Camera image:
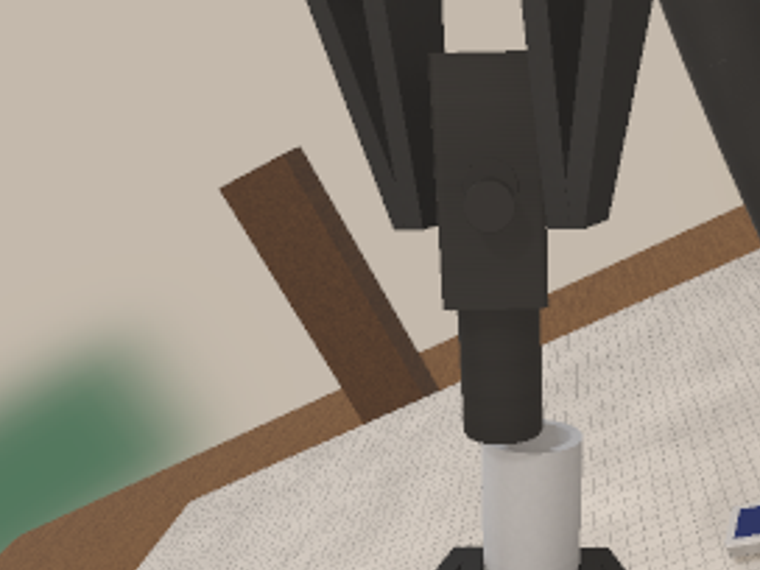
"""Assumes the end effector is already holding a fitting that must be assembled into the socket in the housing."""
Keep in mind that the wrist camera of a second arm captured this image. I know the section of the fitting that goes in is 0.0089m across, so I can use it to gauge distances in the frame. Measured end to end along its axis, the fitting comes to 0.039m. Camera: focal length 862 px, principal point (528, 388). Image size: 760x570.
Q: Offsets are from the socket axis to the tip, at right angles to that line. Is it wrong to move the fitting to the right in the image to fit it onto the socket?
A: No

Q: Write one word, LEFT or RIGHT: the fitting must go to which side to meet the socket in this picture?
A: RIGHT

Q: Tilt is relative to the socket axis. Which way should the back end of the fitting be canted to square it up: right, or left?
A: It should be canted right.

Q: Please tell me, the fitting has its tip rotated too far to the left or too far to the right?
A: Too far to the right.

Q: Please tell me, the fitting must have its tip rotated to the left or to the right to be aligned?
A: To the left.

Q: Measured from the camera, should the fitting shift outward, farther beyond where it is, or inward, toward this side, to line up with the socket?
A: Outward

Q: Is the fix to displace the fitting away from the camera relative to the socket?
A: Yes

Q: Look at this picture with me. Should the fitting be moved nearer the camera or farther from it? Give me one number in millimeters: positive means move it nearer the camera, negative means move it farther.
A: -6.2 mm
